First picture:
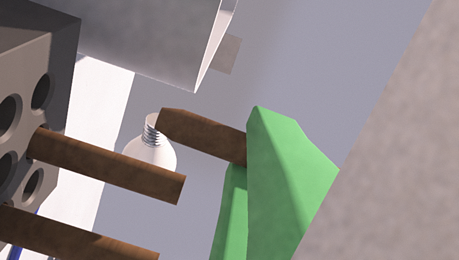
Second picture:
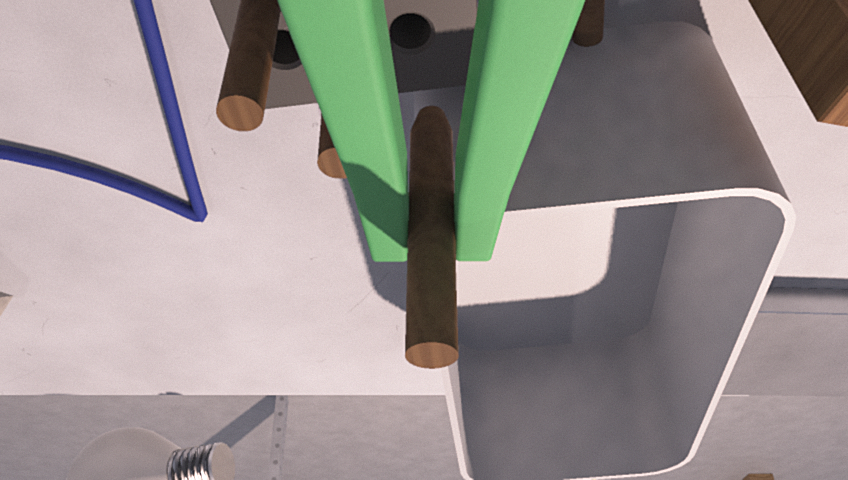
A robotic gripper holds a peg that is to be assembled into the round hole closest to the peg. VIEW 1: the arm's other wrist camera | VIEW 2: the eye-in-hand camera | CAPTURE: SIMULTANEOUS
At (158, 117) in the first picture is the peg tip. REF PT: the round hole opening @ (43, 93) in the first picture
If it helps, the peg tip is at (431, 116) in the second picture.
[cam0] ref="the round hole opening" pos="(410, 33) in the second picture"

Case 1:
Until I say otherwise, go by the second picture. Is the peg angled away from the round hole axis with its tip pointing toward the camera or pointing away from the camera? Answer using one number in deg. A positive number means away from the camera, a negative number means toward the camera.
-1
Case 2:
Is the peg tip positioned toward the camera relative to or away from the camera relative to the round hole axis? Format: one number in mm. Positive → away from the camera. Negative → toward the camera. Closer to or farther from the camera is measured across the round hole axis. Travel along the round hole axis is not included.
0
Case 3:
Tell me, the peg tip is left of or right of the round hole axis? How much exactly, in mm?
right, 4 mm
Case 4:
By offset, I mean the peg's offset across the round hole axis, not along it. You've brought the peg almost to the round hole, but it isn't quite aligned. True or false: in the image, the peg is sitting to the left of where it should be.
False
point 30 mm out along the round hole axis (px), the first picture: (152, 130)
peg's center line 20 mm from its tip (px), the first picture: (228, 143)
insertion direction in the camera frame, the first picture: [-0.94, -0.32, -0.06]
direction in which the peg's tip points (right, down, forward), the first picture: [-0.93, -0.35, -0.10]
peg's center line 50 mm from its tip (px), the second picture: (431, 311)
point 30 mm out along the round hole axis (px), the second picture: (413, 115)
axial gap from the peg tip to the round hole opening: 31 mm
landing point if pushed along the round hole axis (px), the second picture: (426, 33)
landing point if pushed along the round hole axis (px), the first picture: (46, 79)
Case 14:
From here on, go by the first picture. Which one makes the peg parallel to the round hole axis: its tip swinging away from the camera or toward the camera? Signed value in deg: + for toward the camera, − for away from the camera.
-2
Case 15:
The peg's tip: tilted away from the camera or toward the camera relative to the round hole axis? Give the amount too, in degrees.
toward, 2 degrees
